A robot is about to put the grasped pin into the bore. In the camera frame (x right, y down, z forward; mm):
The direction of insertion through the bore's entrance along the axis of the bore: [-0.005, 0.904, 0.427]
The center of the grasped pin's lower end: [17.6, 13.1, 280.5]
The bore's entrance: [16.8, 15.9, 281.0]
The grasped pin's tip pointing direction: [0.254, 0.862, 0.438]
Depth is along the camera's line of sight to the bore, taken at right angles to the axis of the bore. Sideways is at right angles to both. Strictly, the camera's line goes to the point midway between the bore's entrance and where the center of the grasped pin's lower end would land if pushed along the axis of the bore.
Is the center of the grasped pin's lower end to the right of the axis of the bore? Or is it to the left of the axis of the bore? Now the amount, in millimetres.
Right, 0.7 mm
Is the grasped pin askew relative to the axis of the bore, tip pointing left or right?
Right
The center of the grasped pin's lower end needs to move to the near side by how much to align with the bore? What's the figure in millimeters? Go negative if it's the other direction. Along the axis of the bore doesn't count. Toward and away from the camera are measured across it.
0.7
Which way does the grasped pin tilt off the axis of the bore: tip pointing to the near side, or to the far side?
Far side
